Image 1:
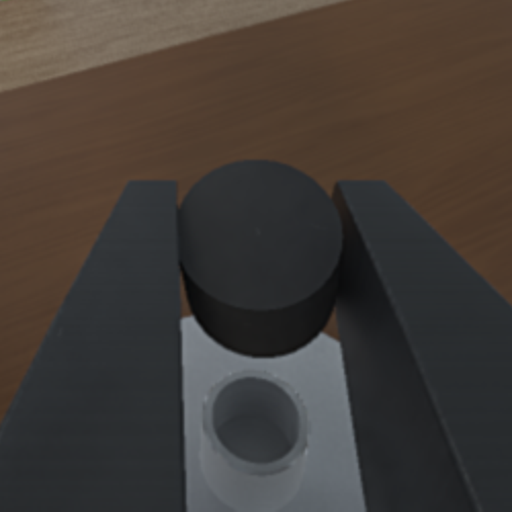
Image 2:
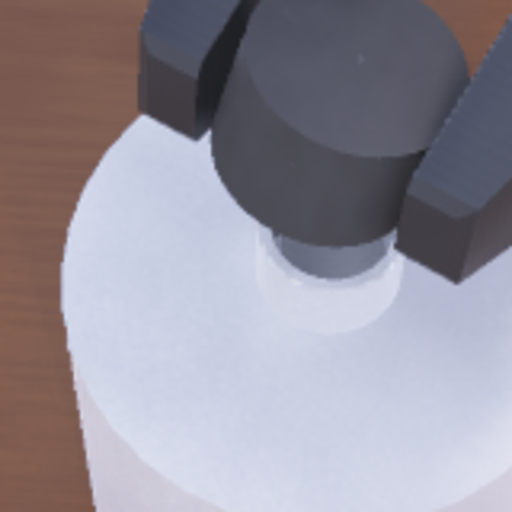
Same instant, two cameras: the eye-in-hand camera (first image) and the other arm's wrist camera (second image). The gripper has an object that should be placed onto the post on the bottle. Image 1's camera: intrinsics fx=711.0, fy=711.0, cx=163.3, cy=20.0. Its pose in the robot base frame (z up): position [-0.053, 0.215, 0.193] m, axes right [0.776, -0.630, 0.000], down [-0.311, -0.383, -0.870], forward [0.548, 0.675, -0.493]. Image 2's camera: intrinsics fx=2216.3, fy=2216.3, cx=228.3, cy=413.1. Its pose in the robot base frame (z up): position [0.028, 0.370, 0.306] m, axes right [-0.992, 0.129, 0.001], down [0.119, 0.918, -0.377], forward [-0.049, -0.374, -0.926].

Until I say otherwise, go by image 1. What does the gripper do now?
Swing the object's top 4° to the right and 15° further from the camera, pivoting on its bottom. Move the object 1.5 mm to the right and 5.6 mm nearer to the camera. Then guide it straight on.
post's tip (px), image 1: (255, 418)
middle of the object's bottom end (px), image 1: (259, 282)
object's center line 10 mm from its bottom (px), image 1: (258, 248)
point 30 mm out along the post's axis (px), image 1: (269, 290)
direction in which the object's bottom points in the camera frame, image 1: [0.12, 0.72, 0.68]
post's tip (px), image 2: (332, 223)
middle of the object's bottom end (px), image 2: (317, 157)
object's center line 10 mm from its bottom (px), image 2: (343, 97)
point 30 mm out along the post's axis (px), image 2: (345, 87)
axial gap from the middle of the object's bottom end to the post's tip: 24.8 mm
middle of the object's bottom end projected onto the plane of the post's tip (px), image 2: (308, 263)
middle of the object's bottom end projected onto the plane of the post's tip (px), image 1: (249, 384)
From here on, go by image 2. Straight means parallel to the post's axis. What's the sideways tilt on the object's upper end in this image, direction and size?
Right, 12°
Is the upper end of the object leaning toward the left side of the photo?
No
